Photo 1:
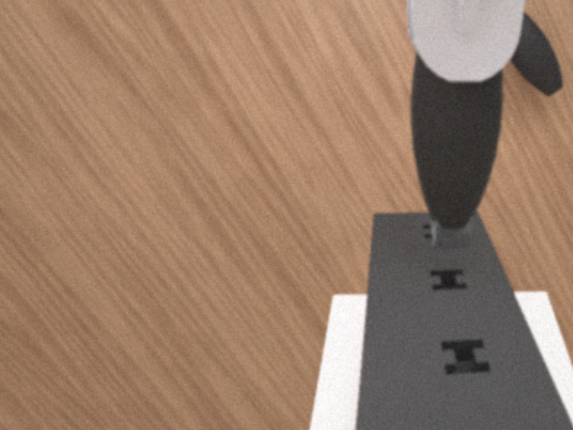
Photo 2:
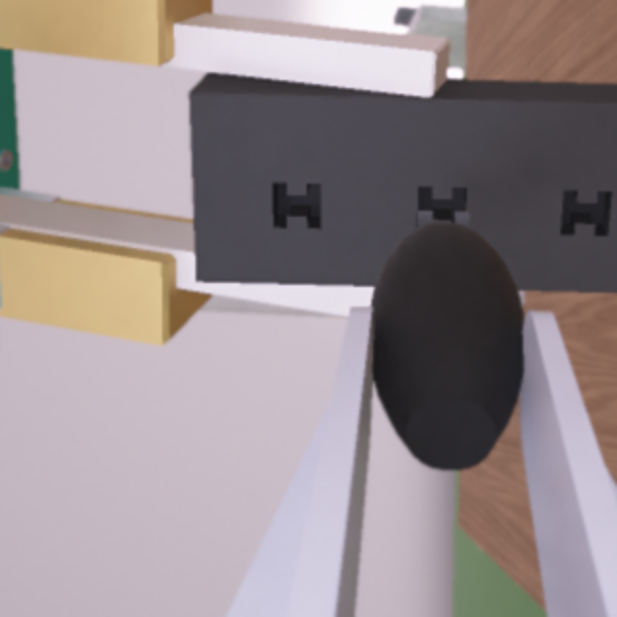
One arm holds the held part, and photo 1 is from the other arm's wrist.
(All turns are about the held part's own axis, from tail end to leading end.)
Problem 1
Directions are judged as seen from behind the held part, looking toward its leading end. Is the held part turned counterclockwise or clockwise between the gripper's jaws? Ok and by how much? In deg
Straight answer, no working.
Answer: 0.0°
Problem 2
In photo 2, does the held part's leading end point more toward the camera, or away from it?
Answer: away
